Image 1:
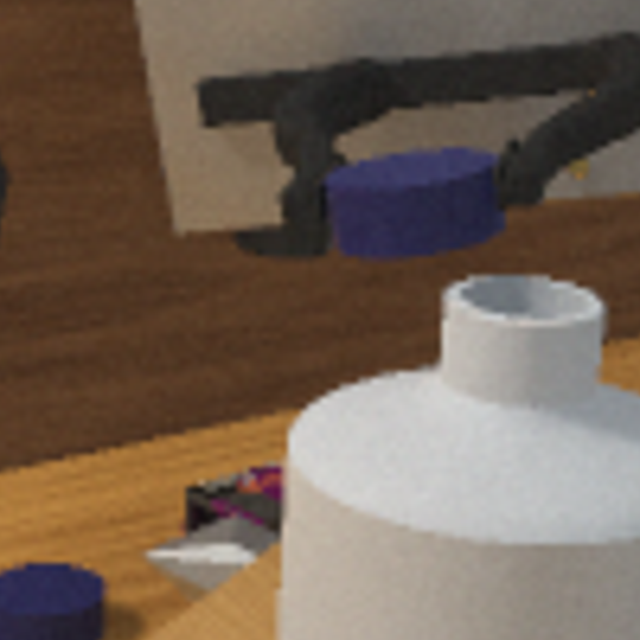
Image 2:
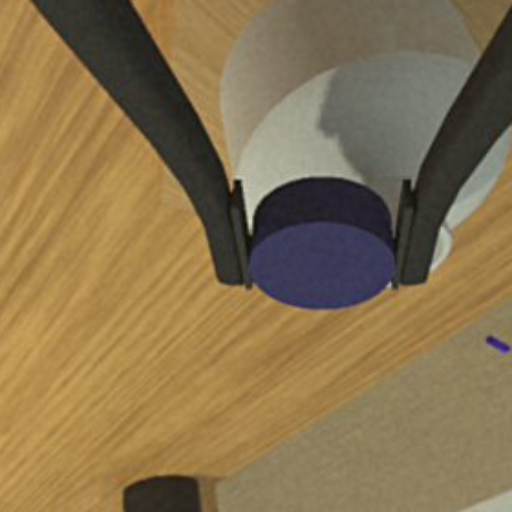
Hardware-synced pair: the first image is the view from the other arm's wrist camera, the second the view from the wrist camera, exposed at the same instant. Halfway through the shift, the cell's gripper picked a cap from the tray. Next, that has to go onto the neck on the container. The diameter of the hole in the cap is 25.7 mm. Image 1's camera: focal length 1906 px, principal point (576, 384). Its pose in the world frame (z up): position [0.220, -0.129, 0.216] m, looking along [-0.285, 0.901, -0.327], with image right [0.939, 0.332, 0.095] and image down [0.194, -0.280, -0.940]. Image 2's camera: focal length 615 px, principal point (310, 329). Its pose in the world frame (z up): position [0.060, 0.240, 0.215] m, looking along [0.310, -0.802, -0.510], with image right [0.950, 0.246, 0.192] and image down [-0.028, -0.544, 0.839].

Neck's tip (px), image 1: (525, 298)
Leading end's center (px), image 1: (420, 235)
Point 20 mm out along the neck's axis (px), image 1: (537, 172)
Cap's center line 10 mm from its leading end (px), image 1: (412, 176)
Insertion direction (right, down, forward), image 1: [-0.10, 0.94, 0.33]
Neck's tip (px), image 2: (400, 256)
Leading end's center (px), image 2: (321, 225)
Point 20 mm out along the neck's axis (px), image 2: (425, 327)
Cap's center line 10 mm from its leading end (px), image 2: (321, 265)
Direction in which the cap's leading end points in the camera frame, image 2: [0.01, -0.86, 0.51]
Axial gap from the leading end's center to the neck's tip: 3 mm
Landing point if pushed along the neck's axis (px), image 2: (319, 214)
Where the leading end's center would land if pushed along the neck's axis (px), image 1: (419, 253)
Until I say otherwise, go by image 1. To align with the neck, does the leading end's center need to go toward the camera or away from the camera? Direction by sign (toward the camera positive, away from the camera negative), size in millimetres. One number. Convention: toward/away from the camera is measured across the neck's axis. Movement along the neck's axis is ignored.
+21
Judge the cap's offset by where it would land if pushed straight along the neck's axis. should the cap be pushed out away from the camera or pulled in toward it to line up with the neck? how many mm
pulled in toward the camera, 21 mm
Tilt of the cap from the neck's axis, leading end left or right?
Right
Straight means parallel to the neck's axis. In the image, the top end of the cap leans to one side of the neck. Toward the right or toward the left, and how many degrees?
Toward the left, 12°
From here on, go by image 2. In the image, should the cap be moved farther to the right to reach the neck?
Yes
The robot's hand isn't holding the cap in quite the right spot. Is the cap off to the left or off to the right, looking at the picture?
It's off to the left.
